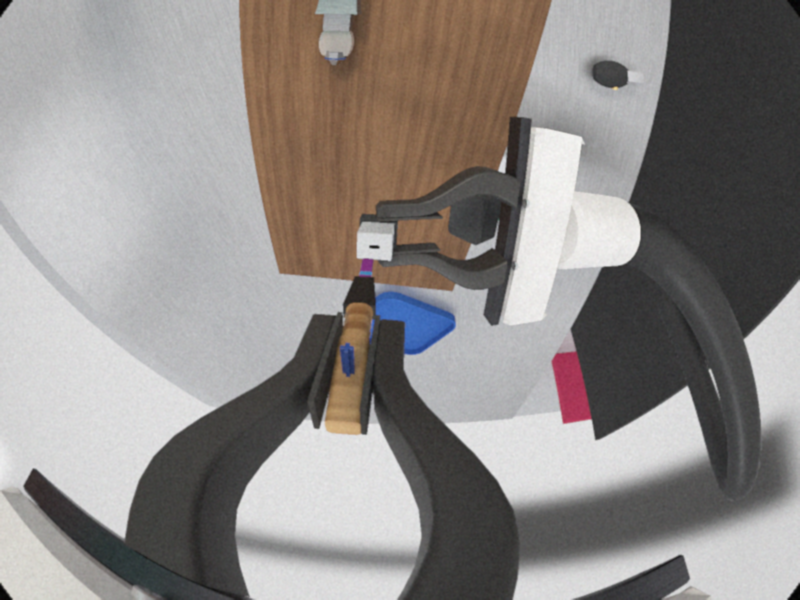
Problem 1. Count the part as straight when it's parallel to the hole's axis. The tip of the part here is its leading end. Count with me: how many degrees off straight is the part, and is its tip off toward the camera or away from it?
4 degrees, toward the camera.
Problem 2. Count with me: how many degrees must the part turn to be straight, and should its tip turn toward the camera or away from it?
4 degrees, away from the camera.
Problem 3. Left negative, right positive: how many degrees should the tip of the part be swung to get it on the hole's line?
4°
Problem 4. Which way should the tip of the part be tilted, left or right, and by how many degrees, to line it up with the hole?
Right, 4 degrees
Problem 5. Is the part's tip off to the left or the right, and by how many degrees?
The left, 4°
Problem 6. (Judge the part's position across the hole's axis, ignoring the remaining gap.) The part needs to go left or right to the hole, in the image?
Right
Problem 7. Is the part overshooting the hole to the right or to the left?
left
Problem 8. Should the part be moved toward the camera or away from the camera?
away from the camera
